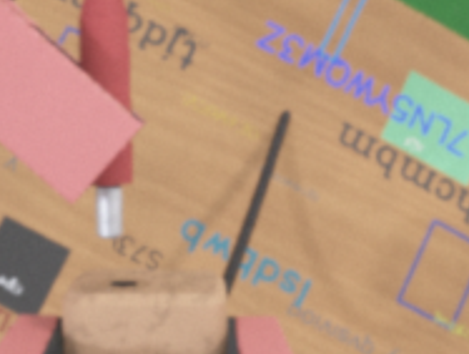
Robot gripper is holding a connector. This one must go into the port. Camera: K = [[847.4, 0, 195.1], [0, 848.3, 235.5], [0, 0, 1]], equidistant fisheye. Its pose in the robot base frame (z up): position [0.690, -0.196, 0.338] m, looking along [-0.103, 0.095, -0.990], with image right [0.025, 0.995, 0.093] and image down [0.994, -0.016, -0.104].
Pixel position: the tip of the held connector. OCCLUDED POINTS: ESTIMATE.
[110, 237]
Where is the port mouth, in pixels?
[123, 284]
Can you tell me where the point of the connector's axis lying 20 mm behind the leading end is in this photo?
[106, 139]
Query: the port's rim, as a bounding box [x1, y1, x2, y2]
[109, 280, 137, 287]
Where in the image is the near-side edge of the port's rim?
[123, 287]
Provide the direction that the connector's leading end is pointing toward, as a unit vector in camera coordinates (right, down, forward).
[0.02, 0.99, 0.13]
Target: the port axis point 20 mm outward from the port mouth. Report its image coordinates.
[122, 186]
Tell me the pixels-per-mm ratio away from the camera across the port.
1.1
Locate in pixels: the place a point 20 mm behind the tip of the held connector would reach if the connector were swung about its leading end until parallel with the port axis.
[108, 139]
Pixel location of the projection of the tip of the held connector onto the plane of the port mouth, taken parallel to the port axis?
[111, 283]
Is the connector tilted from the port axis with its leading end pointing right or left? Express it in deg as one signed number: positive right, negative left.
+1
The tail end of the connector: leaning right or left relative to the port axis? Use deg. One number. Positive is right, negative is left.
-1
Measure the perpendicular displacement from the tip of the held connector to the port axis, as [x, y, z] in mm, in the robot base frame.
[0.1, 2.6, 0.3]
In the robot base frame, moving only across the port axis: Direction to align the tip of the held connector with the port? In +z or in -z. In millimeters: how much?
Can't tell exactly from this view: probably between 8 mm -z and 3 mm +z. I'd look again from closer, or from another side.
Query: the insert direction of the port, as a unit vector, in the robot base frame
[0.97, 0.00, -0.26]
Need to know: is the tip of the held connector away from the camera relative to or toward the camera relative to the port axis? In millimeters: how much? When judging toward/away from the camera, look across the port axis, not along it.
Hard to tell from this view: somewhere between 2 mm toward and 8 mm away. I'd look again from closer, or from another side.
